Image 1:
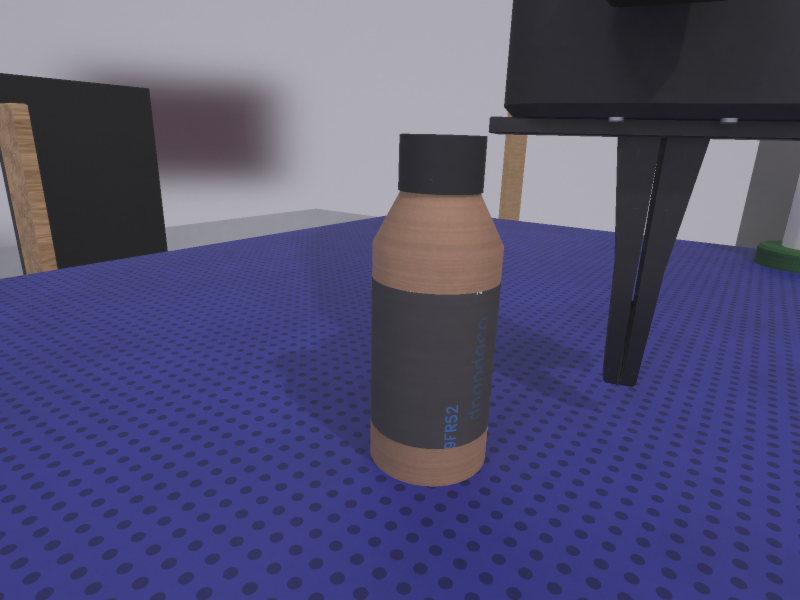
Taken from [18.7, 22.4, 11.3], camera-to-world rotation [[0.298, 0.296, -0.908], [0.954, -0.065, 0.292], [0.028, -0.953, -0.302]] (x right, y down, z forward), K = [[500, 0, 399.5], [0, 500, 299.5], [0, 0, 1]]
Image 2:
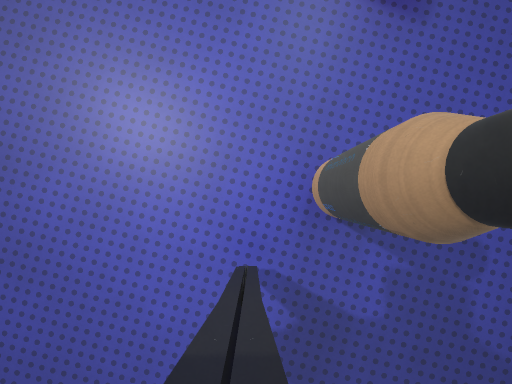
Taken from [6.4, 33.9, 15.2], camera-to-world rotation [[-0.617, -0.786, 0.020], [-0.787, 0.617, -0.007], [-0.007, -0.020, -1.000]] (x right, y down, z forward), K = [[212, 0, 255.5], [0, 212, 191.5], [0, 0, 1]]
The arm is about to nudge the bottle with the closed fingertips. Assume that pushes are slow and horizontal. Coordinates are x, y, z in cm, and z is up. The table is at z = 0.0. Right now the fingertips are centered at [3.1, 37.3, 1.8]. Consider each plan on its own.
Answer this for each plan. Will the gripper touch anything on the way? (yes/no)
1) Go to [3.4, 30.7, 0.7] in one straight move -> yes
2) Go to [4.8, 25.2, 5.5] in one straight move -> yes
